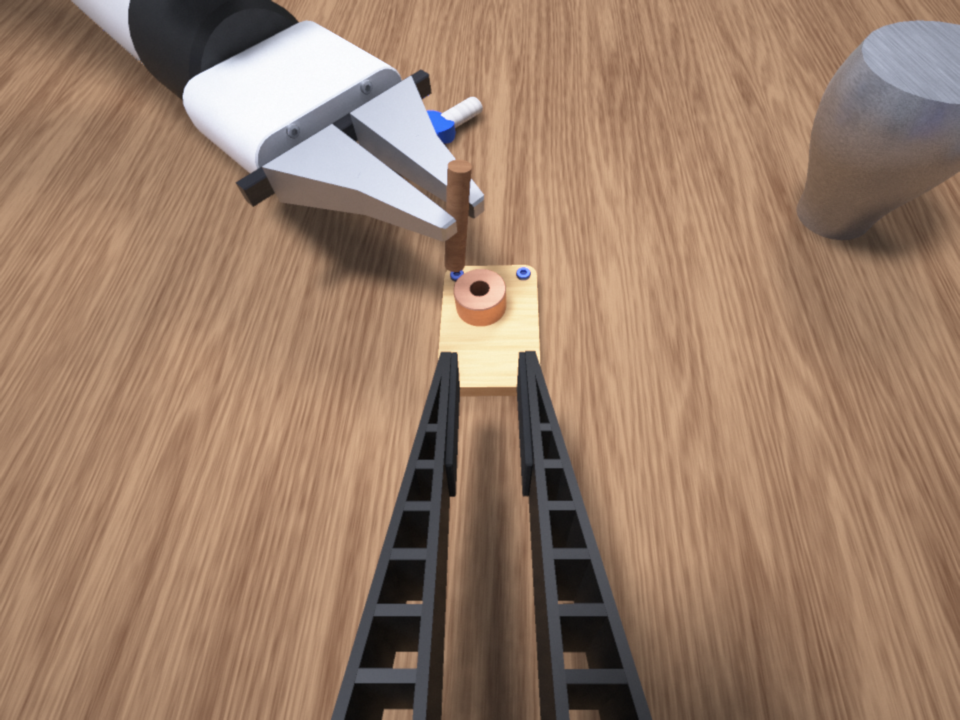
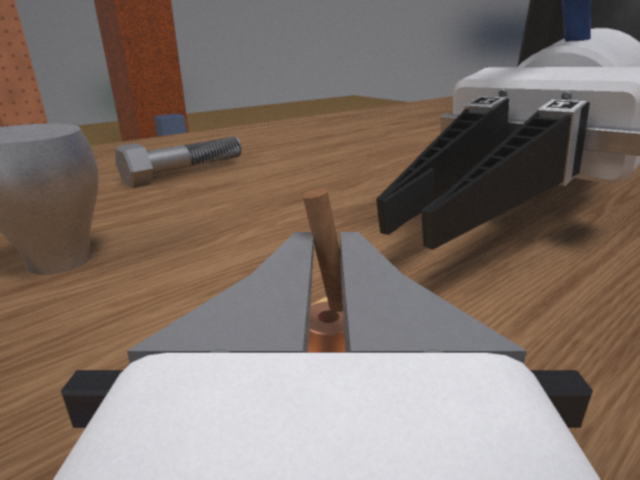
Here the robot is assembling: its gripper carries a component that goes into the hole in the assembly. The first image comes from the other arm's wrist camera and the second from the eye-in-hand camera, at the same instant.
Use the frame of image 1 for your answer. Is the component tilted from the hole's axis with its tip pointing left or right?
Left
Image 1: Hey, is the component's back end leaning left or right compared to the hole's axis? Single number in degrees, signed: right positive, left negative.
9
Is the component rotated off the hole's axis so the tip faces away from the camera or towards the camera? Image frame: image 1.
Towards
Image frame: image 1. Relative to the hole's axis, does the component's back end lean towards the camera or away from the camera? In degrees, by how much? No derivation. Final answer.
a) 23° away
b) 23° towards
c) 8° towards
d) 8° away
d
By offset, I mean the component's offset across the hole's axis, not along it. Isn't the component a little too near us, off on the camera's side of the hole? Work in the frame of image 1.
No
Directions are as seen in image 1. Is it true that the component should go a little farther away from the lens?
No
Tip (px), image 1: (454, 265)
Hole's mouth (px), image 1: (479, 288)
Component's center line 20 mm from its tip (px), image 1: (456, 220)
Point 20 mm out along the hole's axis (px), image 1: (476, 252)
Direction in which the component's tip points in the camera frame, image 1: [-0.08, 0.63, 0.78]
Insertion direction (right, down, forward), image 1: [0.06, 0.51, 0.86]
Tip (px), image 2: (340, 305)
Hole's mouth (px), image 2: (328, 316)
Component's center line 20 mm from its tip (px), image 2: (328, 252)
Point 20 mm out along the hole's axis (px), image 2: (328, 267)
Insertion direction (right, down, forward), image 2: [0.00, 0.91, 0.42]
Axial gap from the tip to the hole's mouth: 1.03 cm
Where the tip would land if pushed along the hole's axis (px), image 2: (339, 330)
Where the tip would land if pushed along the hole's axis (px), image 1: (457, 283)
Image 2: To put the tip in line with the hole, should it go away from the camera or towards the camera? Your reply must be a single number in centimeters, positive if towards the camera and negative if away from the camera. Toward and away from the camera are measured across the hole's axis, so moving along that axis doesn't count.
-0.83
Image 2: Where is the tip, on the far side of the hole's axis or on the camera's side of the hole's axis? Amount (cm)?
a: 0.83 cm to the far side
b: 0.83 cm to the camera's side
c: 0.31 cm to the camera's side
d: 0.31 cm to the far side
b
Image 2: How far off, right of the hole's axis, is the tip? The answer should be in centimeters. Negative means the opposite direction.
0.40
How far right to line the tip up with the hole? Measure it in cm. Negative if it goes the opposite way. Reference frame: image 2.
-0.40
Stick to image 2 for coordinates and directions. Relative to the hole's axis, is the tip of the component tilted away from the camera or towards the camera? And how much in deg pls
1° away
